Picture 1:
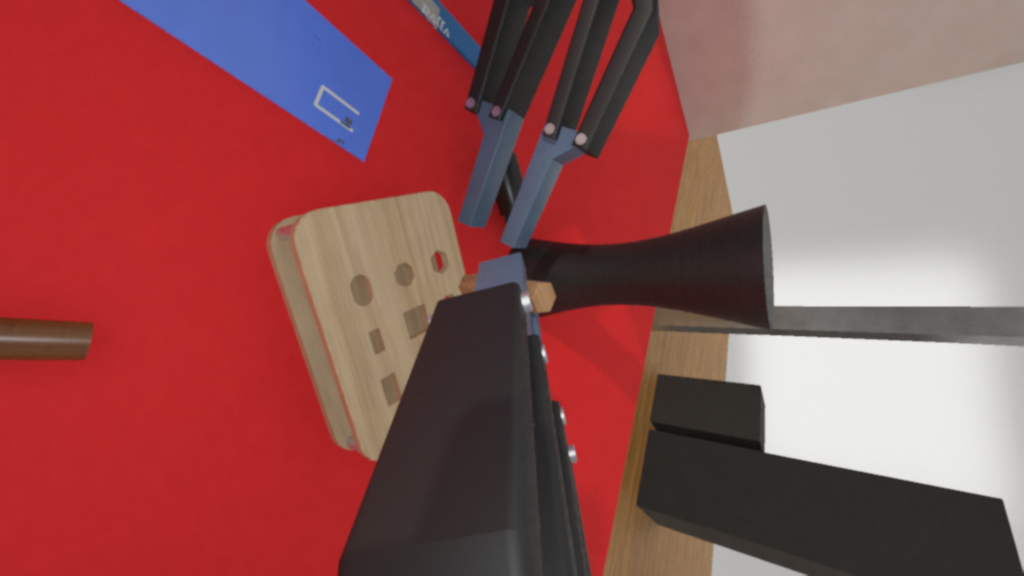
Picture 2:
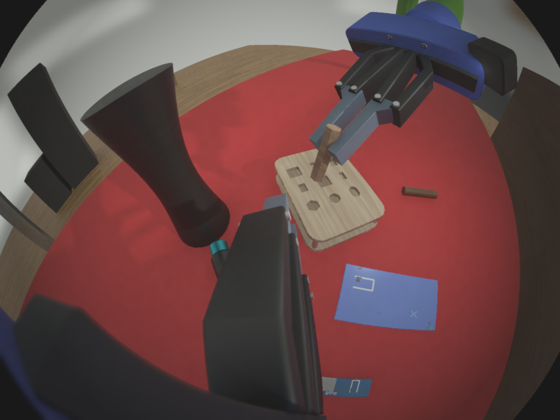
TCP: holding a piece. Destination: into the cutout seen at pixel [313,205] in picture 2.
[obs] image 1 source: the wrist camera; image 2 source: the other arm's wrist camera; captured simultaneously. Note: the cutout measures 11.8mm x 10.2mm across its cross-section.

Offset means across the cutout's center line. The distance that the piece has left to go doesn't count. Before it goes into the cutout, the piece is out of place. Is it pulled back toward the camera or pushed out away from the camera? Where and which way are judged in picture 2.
Pushed out
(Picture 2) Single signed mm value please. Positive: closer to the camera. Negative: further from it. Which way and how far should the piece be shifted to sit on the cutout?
12.0
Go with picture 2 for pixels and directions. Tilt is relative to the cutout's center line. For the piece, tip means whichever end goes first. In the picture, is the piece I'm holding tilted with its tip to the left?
Yes
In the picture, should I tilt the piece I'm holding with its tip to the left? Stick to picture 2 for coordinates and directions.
No
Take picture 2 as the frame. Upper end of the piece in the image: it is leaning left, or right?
right
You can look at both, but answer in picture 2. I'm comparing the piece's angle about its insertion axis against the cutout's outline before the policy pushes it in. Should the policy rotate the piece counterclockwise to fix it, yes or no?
No.
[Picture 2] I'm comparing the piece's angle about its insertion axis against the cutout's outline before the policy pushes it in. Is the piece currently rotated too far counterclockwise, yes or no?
Yes.
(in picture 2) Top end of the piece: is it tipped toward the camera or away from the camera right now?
away
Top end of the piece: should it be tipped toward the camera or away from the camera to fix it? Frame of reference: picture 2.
toward
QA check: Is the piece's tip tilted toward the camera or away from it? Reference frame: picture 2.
The tip is tilted 10° toward the camera.
